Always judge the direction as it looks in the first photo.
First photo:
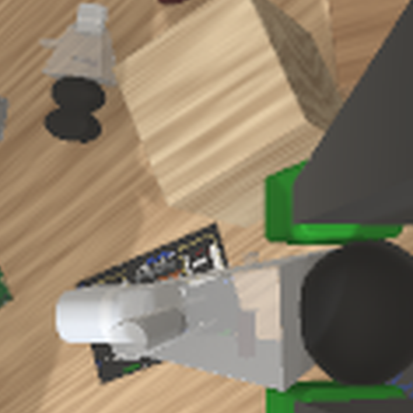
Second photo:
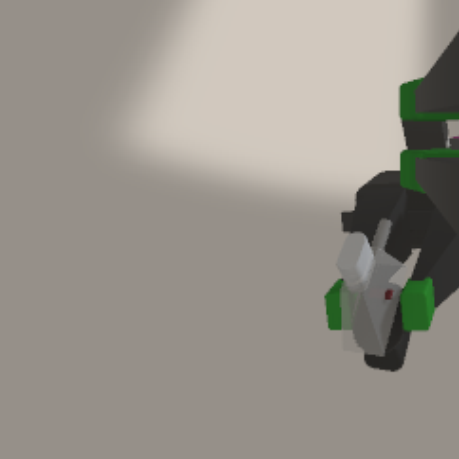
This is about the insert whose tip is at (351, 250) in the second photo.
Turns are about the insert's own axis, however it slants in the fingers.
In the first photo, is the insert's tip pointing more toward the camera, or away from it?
Away

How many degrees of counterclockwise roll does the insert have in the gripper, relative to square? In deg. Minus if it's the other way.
7.2
